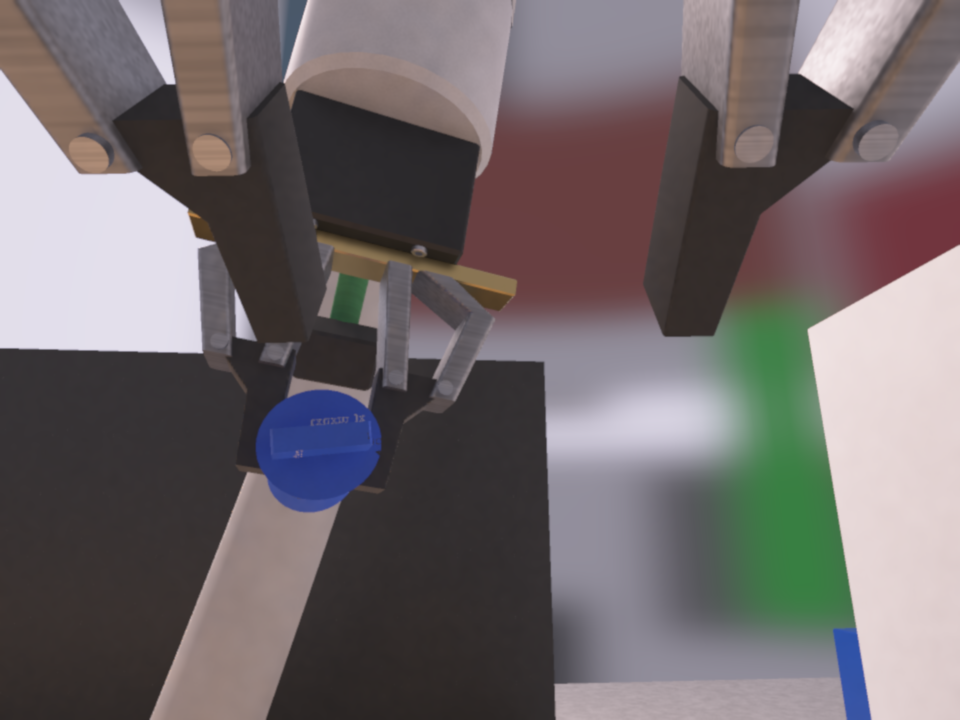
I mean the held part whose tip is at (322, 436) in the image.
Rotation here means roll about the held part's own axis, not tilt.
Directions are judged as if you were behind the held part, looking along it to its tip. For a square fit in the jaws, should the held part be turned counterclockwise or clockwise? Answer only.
Counterclockwise
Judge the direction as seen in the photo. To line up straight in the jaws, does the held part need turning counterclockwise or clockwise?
Clockwise
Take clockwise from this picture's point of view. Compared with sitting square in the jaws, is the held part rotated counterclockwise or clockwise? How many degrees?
Counterclockwise, 16°
